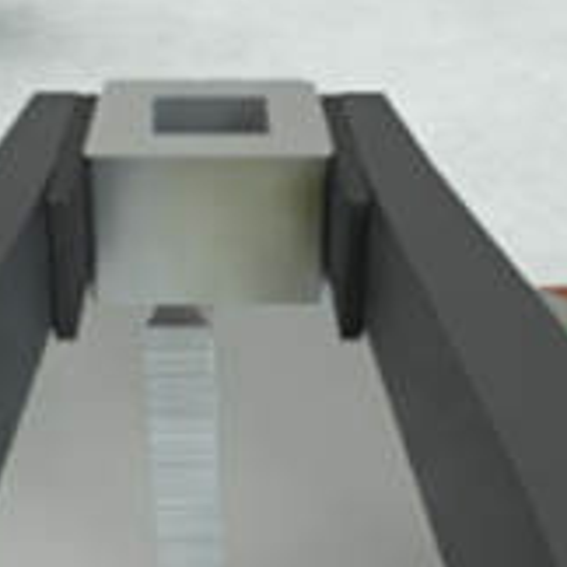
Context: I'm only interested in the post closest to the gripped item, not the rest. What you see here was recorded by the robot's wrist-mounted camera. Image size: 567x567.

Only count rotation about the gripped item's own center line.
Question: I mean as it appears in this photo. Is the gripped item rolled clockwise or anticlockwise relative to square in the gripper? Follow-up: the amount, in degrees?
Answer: 0°
